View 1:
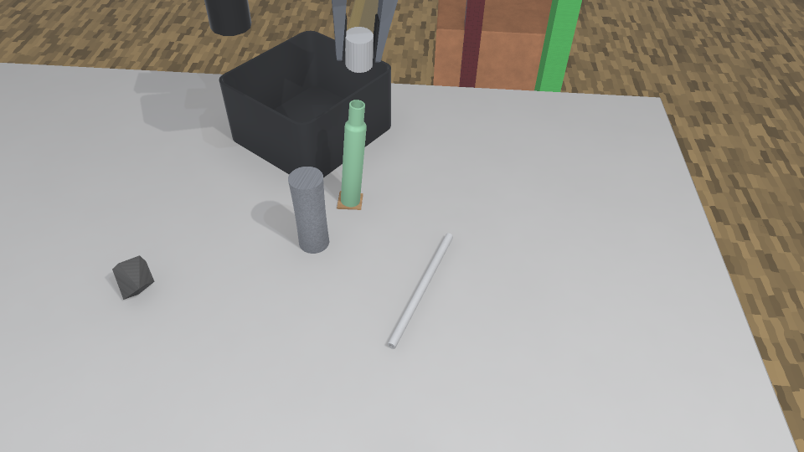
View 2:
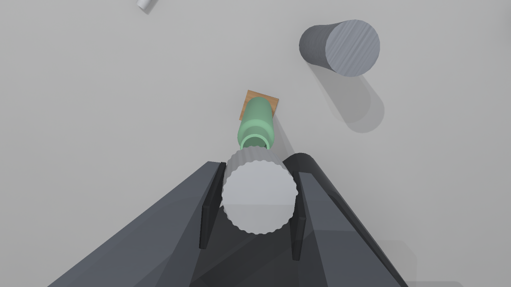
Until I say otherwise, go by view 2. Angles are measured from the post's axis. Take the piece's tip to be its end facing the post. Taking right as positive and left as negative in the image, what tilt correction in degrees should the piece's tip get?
5°

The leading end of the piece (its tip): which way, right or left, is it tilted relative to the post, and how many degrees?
Left, 5°

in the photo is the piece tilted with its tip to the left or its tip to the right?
left

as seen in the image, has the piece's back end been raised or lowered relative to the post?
it's been raised.

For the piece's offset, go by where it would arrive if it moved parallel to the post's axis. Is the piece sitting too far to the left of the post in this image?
No

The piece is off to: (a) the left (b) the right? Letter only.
b
